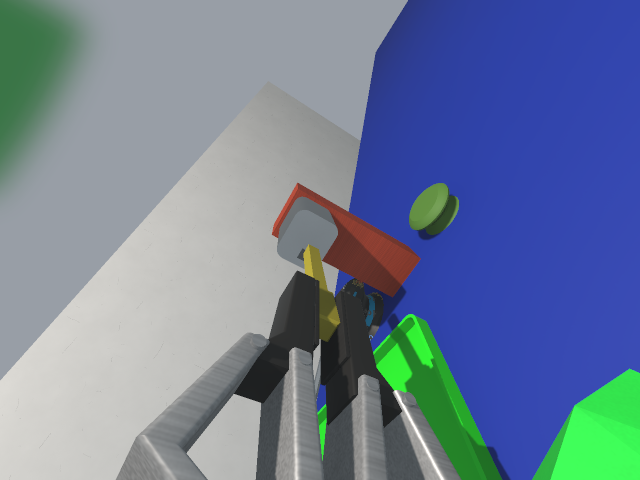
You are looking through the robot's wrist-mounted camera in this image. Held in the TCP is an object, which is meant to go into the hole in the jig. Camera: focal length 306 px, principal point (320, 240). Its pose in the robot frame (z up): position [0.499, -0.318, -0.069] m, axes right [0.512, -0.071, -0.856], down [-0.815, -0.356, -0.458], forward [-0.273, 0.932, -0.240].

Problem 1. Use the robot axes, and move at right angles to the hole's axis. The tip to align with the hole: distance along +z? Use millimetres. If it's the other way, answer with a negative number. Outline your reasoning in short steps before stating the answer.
Move right ≈ -4.7 mm, along [0.59, 0.01, -0.80]
Move farther from the camera ≈ 5.0 mm, along [-0.80, -0.02, -0.59]
z: -4.7 × -0.8 + 5.0 × -0.59 = 0.8 mm
=> 0.8
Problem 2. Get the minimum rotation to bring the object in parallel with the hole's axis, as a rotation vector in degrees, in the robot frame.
[0, 0, 0]
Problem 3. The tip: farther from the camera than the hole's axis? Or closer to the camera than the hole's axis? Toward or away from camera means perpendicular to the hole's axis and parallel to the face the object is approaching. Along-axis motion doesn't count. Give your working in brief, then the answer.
Tip at (311, 251), hole at (304, 255)
Gap along the axis ≈ 5.8 mm
Pushed straight in, it lands at (310, 247)
Its miss has a component of 6.8 px closer to the camera
Scale that way ≈ 1.36 px/mm
Offset = 6.8 / 1.36 = 5.0 mm
=> closer
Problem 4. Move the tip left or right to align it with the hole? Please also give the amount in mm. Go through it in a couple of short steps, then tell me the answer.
Tip at (311, 251), hole at (304, 255)
Gap along the axis ≈ 5.8 mm
Pushed straight in, it lands at (310, 247)
Its miss has a component of 6.9 px right
Scale that way ≈ 1.47 px/mm
Offset = 6.9 / 1.47 = 4.7 mm
=> left, 4.7 mm
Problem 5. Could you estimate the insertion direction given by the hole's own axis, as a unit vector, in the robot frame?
[-0.03, 1.00, 0.00]
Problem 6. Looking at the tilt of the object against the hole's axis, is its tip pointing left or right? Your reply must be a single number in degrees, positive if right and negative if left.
0
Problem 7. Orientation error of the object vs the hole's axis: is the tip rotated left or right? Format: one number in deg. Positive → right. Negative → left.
0
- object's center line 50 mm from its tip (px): (316, 287)
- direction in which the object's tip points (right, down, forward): [-0.08, -0.34, 0.94]
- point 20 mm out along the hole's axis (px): (305, 267)
